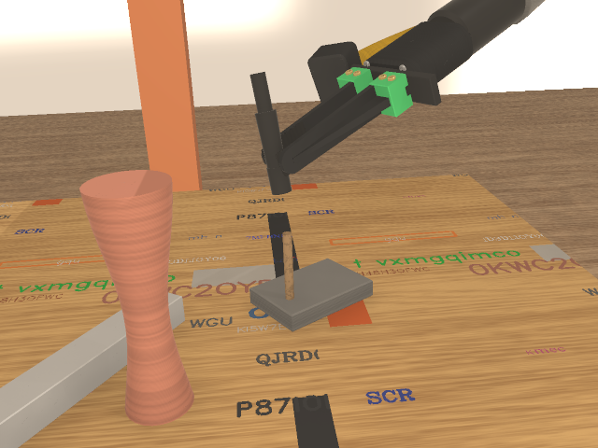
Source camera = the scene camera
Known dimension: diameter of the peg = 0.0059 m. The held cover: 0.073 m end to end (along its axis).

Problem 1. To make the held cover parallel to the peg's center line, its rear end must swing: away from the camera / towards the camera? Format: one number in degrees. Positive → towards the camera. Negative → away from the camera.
8
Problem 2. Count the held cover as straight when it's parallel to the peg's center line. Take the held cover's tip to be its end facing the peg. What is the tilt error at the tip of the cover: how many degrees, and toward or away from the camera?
8° toward the camera
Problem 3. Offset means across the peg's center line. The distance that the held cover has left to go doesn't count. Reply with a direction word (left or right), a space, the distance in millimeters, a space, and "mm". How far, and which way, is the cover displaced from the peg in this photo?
left 2.1 mm
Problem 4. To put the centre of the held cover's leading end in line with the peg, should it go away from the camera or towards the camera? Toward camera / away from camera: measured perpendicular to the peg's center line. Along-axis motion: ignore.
Towards
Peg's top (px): x=287, y=233
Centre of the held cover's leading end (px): x=281, y=192
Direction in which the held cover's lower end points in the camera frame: [0.19, 0.95, 0.26]
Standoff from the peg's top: 2.68 cm
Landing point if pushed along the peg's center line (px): x=283, y=231
